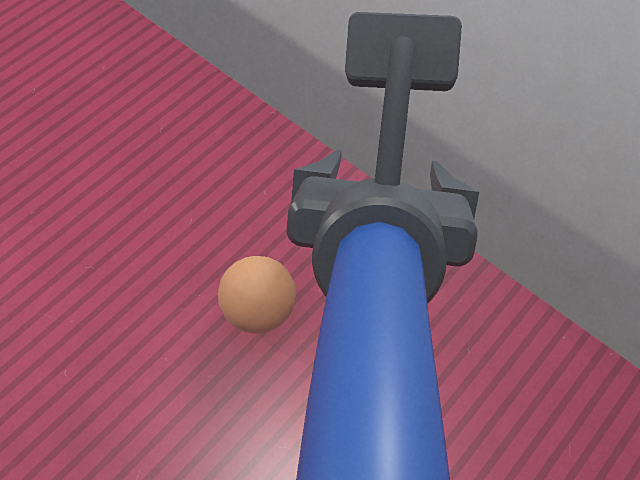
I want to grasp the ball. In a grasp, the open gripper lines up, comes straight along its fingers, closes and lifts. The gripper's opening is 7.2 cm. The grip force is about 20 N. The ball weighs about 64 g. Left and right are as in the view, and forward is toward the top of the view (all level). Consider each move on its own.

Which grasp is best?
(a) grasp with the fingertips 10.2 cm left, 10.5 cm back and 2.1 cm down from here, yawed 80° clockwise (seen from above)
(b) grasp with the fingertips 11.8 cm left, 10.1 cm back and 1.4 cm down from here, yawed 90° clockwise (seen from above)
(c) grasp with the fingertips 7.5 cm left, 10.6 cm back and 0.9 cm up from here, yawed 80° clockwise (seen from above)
(a)

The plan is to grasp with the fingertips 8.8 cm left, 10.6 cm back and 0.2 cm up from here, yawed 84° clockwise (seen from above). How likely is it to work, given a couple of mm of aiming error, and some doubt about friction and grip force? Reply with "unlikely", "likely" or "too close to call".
unlikely

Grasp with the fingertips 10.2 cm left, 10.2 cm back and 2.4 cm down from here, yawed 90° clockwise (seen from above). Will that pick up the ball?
Yes.

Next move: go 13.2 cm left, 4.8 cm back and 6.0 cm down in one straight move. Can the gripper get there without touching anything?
No

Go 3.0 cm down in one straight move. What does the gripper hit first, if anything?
Nothing

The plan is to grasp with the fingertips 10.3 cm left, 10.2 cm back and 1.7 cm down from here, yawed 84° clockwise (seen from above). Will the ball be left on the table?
No.
